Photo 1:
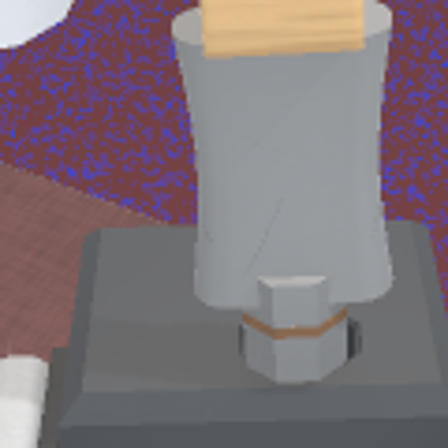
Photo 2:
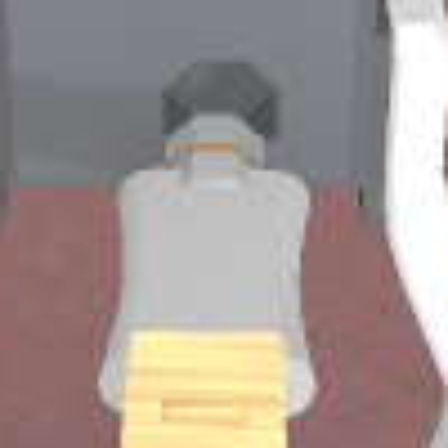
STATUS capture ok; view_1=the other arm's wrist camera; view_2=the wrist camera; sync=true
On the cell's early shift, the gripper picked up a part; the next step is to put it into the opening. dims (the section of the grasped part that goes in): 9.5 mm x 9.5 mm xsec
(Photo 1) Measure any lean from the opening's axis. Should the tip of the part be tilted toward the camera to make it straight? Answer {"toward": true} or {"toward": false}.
{"toward": true}
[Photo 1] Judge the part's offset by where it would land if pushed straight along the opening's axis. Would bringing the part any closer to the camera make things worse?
Yes
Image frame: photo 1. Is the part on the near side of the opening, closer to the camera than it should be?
Yes
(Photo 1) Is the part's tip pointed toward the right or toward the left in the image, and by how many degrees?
Toward the right, 2°
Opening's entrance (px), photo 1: [300, 338]
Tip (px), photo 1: [296, 351]
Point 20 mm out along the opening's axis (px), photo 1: [298, 155]
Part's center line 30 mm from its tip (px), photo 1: [283, 70]
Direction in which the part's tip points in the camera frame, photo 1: [0.05, 0.82, 0.58]
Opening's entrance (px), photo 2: [221, 113]
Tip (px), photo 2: [215, 152]
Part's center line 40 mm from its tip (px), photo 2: [205, 430]
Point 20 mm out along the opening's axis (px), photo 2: [223, 225]
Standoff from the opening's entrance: 1.1 mm
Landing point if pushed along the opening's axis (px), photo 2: [215, 146]
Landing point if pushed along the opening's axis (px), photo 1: [296, 361]
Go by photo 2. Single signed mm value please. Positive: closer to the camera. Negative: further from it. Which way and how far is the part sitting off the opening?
-3.9
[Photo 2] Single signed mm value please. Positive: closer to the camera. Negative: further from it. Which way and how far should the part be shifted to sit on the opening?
3.9
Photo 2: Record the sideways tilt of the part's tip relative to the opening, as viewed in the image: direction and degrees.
Right, 2°
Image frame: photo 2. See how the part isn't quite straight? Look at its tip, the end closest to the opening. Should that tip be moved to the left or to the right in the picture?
Left
